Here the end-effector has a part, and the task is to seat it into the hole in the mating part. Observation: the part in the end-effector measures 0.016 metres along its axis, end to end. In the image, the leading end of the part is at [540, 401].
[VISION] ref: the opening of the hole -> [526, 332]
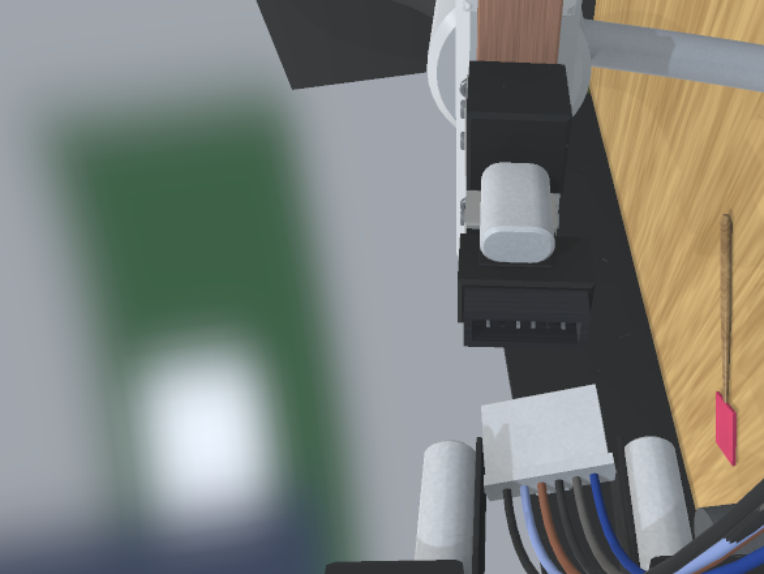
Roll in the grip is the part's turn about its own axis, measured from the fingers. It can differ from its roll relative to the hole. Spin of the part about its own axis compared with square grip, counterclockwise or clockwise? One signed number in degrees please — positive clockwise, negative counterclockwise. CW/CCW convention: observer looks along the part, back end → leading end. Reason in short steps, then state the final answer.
Across its leading end, its midline runs from [484, 412] to [596, 391]
Square in the fingers, that would run from [482, 406] to [597, 397]
So it's rolled about 11° counterclockwise
So: -11
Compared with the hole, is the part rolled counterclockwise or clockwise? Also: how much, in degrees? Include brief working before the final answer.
Across its leading end, its midline runs from [484, 412] to [596, 391]
Matched to the hole, that would run from [482, 403] to [596, 399]
So it's rolled about 15° counterclockwise
So: Counterclockwise, 15 deg
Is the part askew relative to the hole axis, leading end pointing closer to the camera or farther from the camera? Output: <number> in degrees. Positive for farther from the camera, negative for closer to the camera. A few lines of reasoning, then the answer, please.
Leading end at [540, 401]
10 mm back along its center line: [546, 449]
If it were straight, that would be at [542, 446]
The difference has a component of 3.7 px farther from the camera
At about 3.44 px/mm, that's 3.7 / 3.44 = 1.1 mm
Its back end leans asin(1.1 / 10) = 6° that way, so its leading end points closer to the camera
So: -6
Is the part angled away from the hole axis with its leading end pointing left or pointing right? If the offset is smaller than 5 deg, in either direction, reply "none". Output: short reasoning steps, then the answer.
Leading end at [540, 401]
10 mm back along its center line: [546, 449]
If it were straight, that would be at [542, 446]
The difference has a component of 3.4 px right
At about 5.75 px/mm, that's 3.4 / 5.75 = 0.6 mm
Its back end leans asin(0.6 / 10) = 3° that way, so its leading end points left
So: none
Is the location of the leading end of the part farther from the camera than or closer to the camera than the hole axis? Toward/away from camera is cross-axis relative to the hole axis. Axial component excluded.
Farther
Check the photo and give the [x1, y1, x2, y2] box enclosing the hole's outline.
[471, 320, 581, 343]
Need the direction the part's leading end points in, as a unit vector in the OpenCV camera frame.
[-0.08, -0.78, 0.62]
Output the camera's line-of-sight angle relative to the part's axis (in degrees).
56 deg
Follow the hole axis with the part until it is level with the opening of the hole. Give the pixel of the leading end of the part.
[536, 338]
